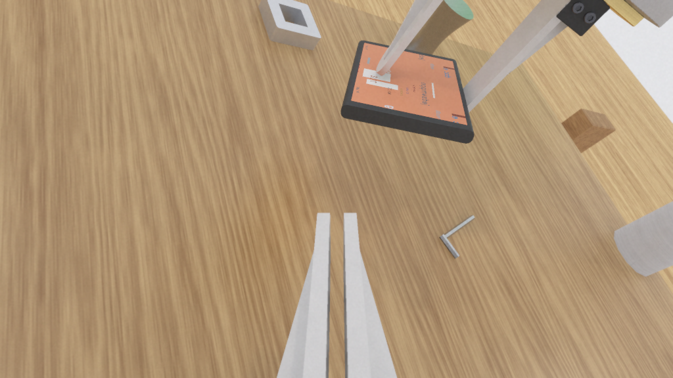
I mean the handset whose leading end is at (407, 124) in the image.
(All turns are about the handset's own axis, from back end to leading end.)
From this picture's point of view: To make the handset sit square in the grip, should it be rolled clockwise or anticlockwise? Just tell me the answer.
clockwise

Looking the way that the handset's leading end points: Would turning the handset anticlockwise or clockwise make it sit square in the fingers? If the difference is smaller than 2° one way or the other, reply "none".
anticlockwise

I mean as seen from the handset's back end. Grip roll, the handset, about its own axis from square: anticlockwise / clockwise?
clockwise
